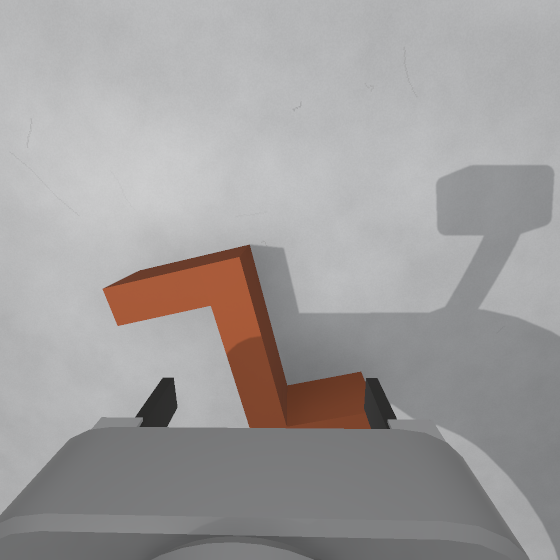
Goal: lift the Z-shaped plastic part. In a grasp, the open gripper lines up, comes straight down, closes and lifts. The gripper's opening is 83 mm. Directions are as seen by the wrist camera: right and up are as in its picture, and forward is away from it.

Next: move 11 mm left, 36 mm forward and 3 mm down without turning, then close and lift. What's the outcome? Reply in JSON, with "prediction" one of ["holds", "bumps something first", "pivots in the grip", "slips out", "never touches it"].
{"prediction": "holds"}

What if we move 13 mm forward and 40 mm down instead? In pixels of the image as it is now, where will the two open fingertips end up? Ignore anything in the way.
(185, 463) and (356, 465)

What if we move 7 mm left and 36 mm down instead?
(160, 471) and (347, 473)

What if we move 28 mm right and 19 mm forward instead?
(244, 377) and (409, 377)

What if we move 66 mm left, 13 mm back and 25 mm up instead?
(0, 341) and (204, 340)

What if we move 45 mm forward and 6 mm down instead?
(202, 372) and (342, 372)

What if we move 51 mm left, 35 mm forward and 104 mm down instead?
(107, 553) and (254, 556)

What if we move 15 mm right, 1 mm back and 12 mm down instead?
(210, 417) and (399, 419)
